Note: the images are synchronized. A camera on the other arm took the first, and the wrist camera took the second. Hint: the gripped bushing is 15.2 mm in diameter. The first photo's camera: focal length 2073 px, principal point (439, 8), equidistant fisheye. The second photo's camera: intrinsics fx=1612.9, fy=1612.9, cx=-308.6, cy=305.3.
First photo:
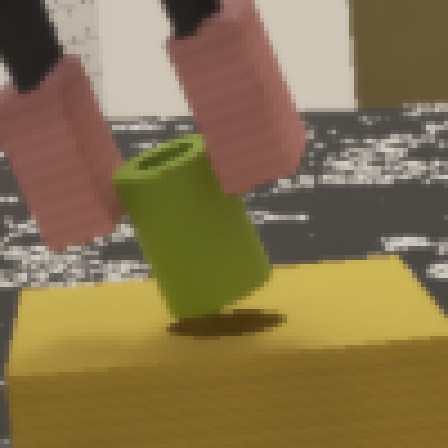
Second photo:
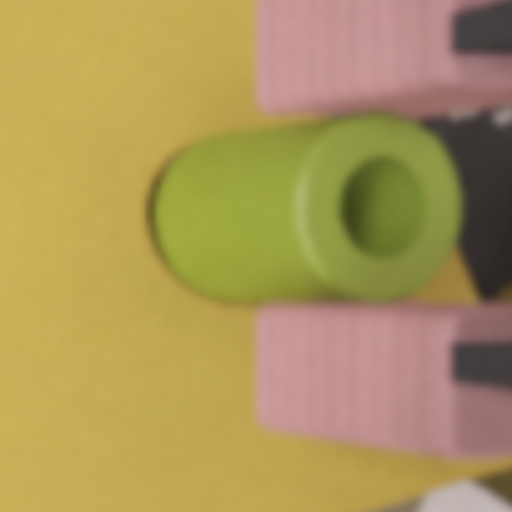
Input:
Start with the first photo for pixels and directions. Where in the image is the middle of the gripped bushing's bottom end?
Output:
(220, 291)
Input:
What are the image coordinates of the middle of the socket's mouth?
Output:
(226, 323)
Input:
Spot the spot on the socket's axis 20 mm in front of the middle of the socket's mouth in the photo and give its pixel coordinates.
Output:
(213, 176)
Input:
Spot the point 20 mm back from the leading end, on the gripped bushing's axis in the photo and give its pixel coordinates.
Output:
(164, 157)
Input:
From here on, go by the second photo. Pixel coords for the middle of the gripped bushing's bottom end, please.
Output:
(230, 216)
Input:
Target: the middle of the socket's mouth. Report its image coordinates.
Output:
(231, 219)
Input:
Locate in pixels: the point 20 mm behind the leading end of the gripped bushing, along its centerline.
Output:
(381, 207)
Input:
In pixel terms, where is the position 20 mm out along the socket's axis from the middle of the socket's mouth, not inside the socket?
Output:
(333, 147)
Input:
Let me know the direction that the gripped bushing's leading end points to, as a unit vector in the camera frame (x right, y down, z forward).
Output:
[-0.27, -0.02, 0.96]
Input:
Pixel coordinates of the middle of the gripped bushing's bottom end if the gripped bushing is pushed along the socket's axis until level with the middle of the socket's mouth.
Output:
(212, 228)
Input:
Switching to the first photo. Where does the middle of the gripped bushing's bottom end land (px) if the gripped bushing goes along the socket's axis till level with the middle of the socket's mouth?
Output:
(223, 320)
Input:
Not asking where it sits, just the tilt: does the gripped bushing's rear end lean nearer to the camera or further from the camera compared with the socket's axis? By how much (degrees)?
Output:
Nearer, 7 deg
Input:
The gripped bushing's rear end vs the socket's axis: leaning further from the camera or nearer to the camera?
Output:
Nearer
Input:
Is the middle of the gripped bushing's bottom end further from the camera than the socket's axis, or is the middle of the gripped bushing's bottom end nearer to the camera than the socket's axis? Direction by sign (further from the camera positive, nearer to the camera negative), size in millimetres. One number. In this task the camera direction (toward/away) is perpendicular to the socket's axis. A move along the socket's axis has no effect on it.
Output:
+2
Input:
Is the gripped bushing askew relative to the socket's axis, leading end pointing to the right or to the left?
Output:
Right
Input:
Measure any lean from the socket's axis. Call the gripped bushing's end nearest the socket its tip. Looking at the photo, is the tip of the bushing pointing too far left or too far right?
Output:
It's pointing too far right.
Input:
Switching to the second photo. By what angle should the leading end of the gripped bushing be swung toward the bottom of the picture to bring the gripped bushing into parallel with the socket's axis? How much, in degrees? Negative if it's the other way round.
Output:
+15
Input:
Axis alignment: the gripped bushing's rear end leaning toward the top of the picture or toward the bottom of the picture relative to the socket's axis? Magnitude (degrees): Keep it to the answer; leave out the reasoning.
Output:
Down, 15 deg
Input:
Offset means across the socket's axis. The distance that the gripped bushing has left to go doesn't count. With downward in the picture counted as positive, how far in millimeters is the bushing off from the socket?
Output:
+1 mm
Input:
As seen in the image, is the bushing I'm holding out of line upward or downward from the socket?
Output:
downward
